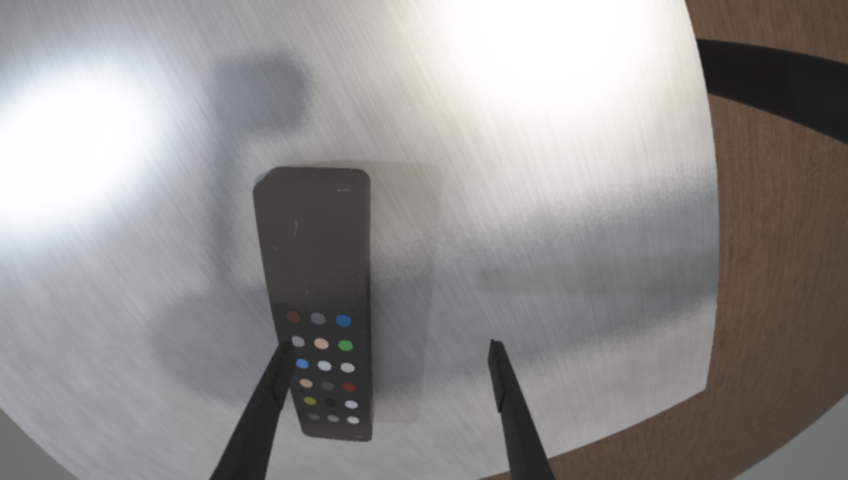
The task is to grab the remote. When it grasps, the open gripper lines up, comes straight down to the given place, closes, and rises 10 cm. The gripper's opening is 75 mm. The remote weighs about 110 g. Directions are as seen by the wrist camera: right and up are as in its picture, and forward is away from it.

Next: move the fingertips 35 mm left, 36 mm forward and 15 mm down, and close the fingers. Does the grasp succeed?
No.

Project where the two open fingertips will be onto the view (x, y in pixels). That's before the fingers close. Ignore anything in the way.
(255, 352) and (402, 358)

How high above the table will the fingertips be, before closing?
21 mm

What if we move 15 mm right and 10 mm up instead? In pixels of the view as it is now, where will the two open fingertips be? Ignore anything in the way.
(330, 325) and (528, 323)

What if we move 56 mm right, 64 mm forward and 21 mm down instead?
(433, 355) and (563, 349)

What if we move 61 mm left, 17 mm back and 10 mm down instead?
(150, 369) and (319, 389)

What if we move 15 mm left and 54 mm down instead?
(275, 460) and (448, 468)

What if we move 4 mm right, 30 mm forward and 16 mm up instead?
(323, 296) and (488, 295)

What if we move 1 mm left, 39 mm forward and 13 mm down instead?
(319, 351) and (472, 352)

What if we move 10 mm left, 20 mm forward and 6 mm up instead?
(288, 321) and (459, 322)
